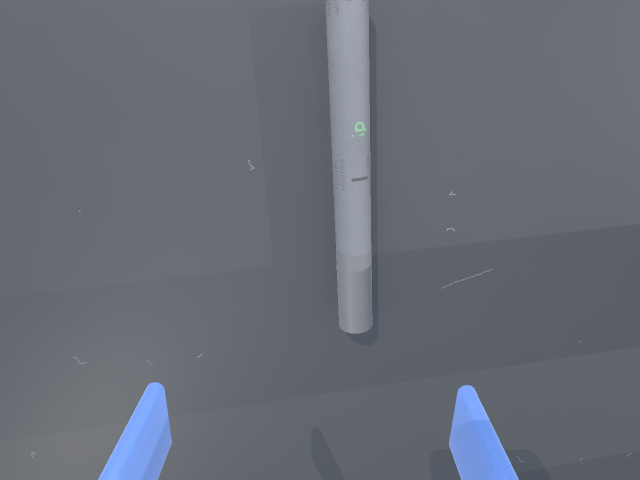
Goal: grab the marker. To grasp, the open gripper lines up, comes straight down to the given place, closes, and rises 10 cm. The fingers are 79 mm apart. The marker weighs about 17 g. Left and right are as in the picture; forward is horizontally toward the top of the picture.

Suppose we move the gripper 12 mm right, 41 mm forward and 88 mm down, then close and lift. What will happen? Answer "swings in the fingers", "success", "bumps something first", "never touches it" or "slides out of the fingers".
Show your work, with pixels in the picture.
Open fingertips: [249, 186] and [431, 189]
Their height above the table: 8 mm
Way in: clear.
The fingers overlap it by 9 mm from their tips.
Width at the pads: 15 mm
Once gripped, the pads press on it about 5° from head-on.
Weight: about 17 g
Center of mass: [351, 185], 1 mm horizontally from the middle of where it's gripped
The pads can hold that.
Answer: success
